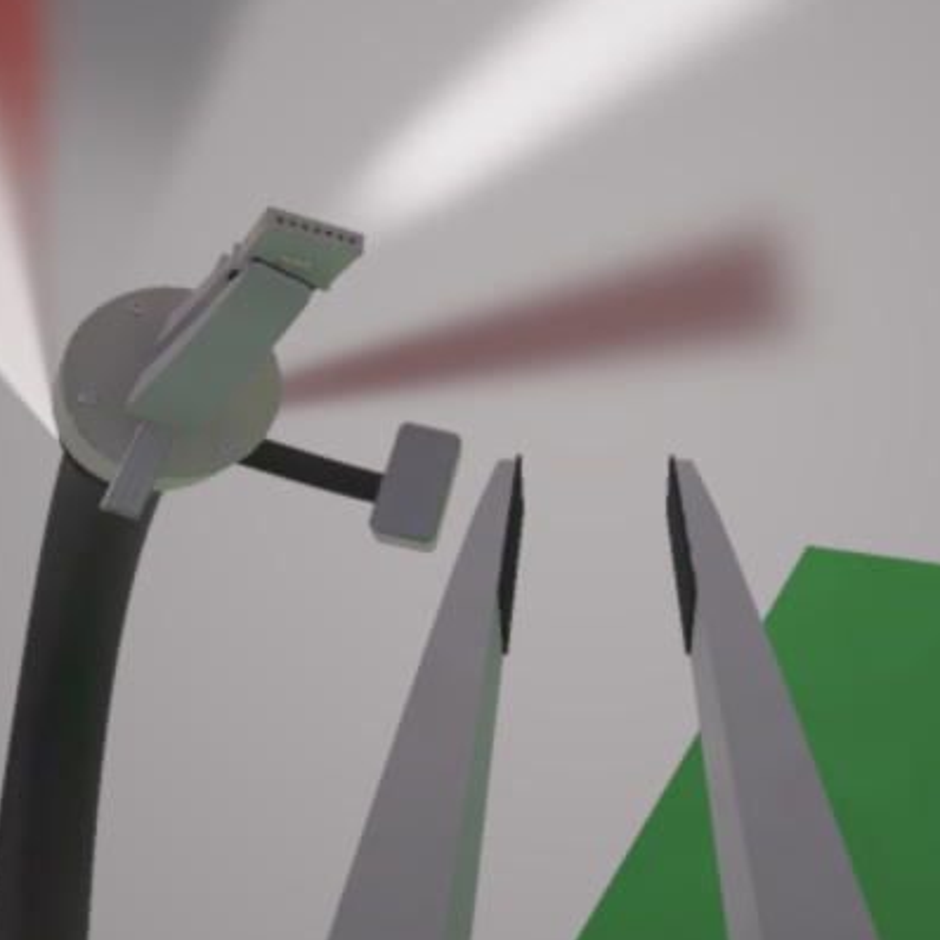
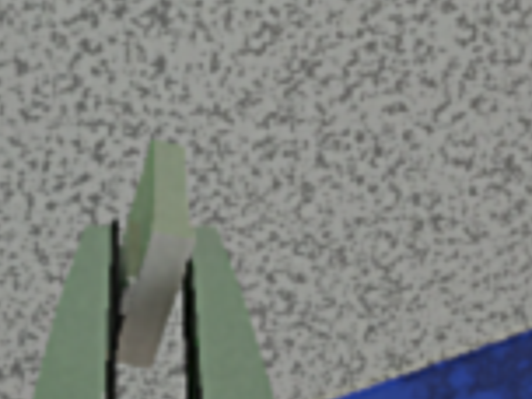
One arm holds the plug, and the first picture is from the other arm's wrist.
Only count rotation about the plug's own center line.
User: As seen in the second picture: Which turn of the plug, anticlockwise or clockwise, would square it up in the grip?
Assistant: Anticlockwise
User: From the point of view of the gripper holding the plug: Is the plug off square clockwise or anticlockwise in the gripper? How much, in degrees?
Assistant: 14° clockwise
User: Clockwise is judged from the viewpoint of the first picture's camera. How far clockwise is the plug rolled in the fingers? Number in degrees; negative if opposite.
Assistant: -14
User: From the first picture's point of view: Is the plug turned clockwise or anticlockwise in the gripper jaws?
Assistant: Anticlockwise
